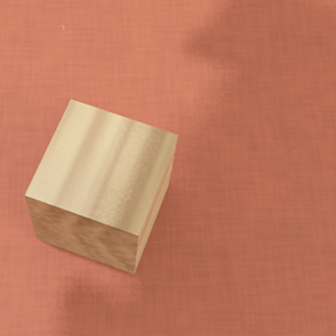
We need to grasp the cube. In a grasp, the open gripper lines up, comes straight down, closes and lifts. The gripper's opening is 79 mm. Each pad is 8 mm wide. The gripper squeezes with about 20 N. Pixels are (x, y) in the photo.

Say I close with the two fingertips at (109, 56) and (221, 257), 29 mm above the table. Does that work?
No.
